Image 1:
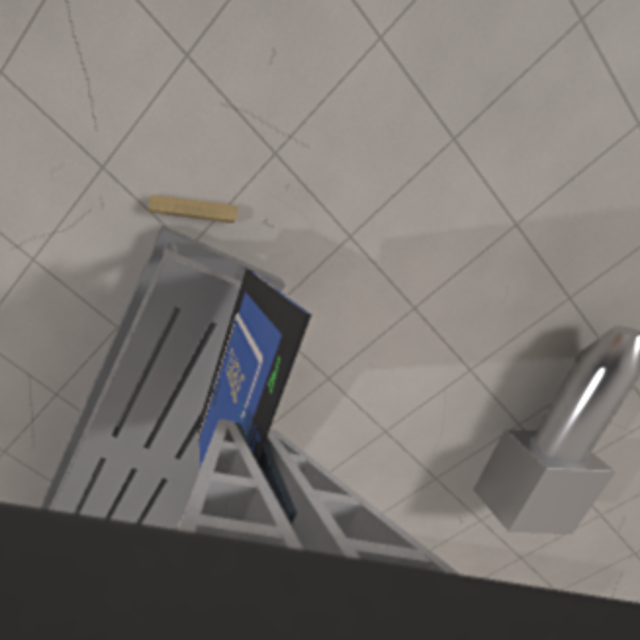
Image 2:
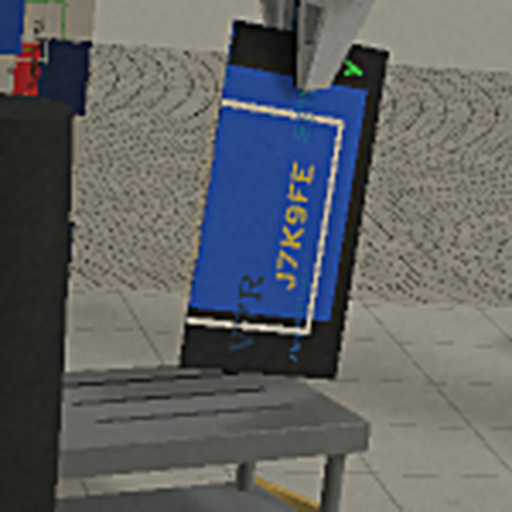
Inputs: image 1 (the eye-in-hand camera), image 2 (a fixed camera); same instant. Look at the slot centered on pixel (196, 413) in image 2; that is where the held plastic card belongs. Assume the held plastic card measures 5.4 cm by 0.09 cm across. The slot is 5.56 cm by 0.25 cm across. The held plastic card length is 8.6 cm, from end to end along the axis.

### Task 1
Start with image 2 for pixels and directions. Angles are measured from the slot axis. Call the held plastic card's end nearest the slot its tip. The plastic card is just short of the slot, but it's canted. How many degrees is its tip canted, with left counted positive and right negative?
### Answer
+2.6°
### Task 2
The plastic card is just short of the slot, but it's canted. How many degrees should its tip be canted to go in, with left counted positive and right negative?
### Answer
-2.6°
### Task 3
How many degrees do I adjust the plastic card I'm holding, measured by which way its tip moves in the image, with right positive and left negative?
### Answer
2.6°
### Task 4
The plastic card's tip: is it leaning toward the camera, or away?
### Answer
toward
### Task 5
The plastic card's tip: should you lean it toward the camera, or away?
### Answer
away
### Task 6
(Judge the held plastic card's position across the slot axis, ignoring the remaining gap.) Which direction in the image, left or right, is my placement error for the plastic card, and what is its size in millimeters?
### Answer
Right, 14.3 mm
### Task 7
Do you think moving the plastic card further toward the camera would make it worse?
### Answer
No
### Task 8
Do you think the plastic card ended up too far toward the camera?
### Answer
No
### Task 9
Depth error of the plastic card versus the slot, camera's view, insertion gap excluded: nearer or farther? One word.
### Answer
farther
